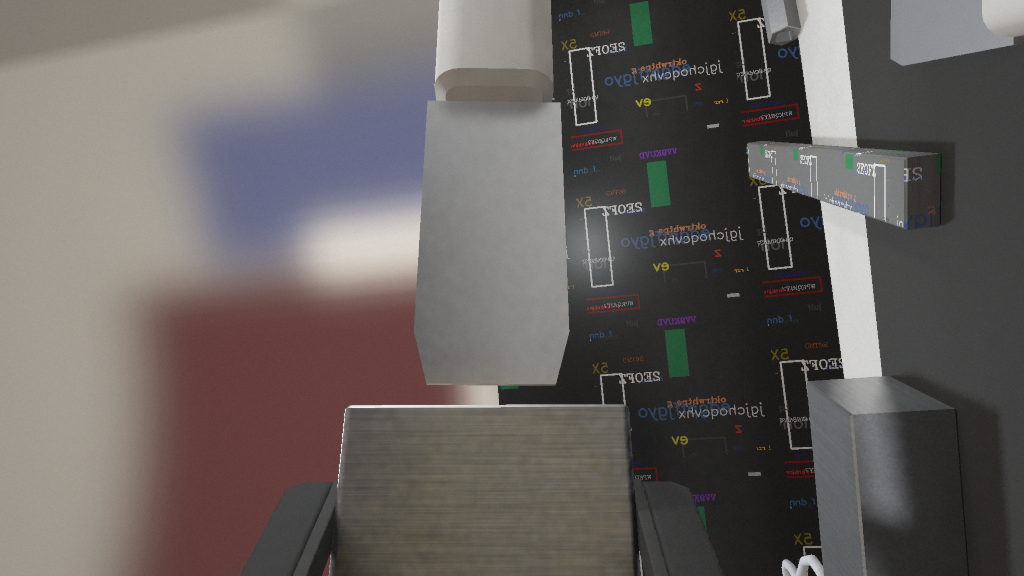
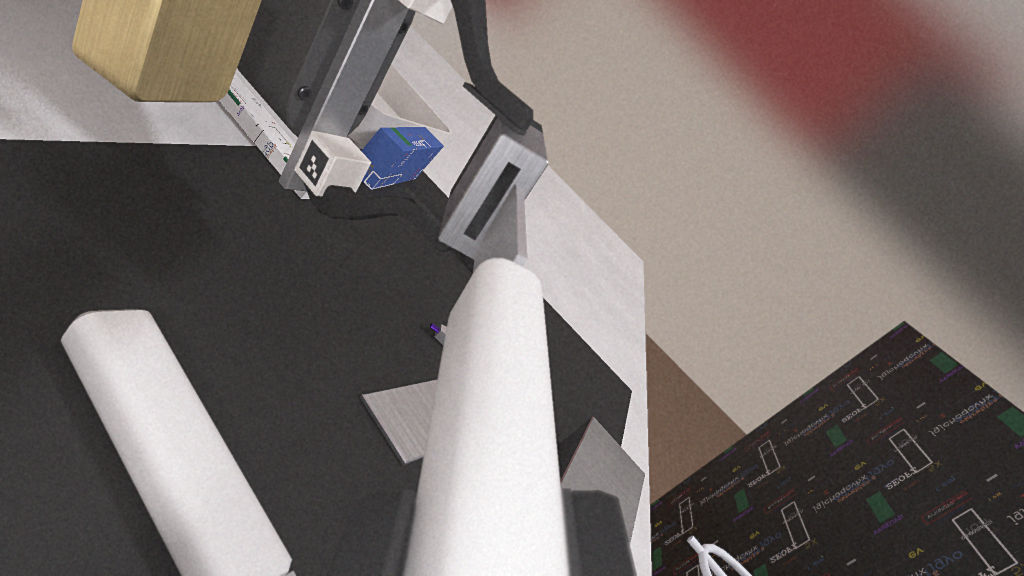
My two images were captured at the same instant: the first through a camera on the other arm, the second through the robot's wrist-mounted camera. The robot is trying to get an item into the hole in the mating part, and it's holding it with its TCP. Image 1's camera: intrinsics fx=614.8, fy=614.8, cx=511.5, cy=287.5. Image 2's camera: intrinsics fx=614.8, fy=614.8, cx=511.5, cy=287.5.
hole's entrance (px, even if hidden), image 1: x=489, y=414
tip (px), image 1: x=491, y=384
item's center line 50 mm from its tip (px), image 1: x=494, y=109
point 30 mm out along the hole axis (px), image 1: x=491, y=226
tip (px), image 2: x=499, y=213
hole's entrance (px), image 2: x=491, y=202
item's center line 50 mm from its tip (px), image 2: x=494, y=299
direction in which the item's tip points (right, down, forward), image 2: [0.00, -0.47, 0.88]
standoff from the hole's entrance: 5.0 mm
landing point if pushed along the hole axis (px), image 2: x=499, y=207
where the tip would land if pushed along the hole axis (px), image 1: x=490, y=418

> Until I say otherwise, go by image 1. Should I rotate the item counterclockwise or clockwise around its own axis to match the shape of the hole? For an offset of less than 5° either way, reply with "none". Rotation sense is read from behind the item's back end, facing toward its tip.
none

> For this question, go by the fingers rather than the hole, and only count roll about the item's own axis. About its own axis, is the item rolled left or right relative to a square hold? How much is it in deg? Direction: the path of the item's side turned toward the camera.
left, 30°

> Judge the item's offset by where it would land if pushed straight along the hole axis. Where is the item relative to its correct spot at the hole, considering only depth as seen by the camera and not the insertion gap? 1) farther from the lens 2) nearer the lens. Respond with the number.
1

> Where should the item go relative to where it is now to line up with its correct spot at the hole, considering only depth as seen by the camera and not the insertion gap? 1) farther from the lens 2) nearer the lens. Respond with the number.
2

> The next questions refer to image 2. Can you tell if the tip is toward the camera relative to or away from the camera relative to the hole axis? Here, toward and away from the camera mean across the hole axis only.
away

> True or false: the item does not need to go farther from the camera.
True
